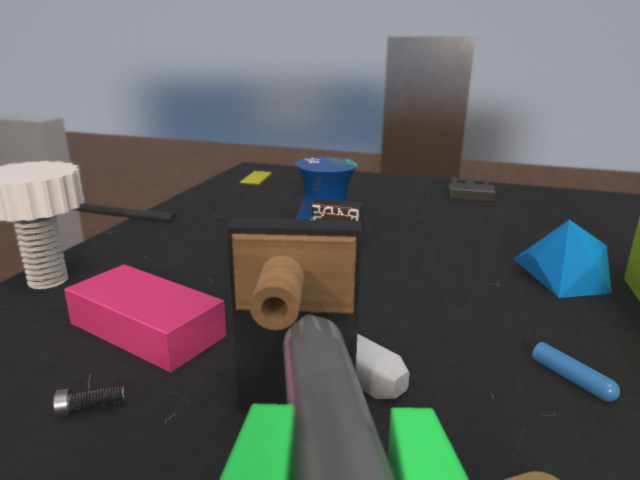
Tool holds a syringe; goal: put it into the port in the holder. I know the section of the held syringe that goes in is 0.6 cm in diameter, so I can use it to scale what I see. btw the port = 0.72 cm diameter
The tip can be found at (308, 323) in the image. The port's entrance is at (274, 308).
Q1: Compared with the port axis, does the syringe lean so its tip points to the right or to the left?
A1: left
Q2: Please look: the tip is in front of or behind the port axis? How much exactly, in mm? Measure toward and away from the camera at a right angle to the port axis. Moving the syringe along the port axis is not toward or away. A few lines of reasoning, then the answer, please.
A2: Tip at (308, 323), port at (274, 308)
Gap along the axis ≈ 1.6 mm
Pushed straight in, it lands at (309, 320)
Its miss has a component of 5.3 px away from the viewer
Scale that way ≈ 3.27 px/mm
Offset = 5.3 / 3.27 = 1.6 mm
=> behind, 1.6 mm
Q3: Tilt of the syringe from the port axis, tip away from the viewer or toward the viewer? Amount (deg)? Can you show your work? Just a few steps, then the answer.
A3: Tip at (308, 323)
50 mm back along its center line: (332, 433)
If it were straight, that would be at (291, 476)
The difference has a component of 43.9 px toward the viewer
At about 4.59 px/mm, that's 43.9 / 4.59 = 9.6 mm
Its tail end leans asin(9.6 / 50) = 11° that way, so its tip points away from the viewer
=> away, 11°
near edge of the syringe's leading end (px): (310, 314)
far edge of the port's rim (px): (272, 320)
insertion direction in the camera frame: [0.04, -0.36, 0.93]
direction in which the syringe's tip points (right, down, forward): [-0.10, -0.19, 0.98]
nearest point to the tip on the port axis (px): (273, 311)
